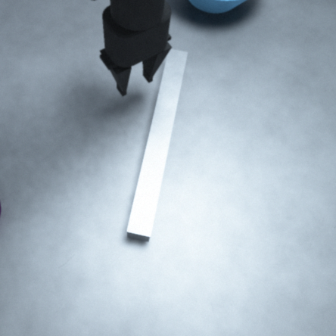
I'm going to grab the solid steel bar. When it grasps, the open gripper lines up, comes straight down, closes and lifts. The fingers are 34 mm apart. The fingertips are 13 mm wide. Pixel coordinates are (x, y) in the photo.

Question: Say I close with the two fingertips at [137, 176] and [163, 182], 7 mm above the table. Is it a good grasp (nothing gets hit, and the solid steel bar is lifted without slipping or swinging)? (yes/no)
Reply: no
